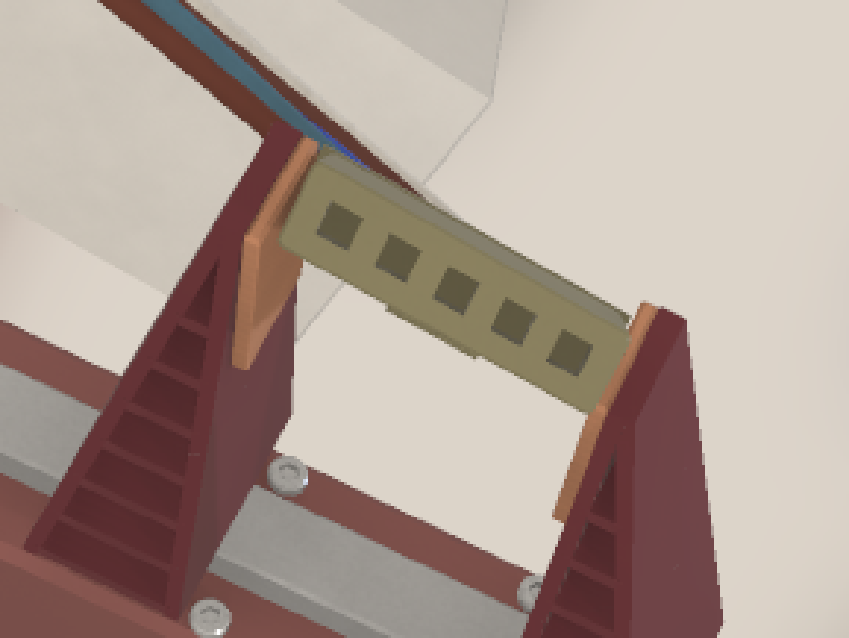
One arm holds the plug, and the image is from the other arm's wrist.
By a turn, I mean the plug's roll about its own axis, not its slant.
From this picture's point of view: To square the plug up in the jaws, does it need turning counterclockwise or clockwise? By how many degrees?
4° counterclockwise
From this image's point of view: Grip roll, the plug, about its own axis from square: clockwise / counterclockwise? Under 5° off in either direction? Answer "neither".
neither
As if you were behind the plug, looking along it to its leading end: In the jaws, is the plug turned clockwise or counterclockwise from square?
Counterclockwise
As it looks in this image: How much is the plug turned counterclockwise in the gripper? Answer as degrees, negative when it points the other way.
-4
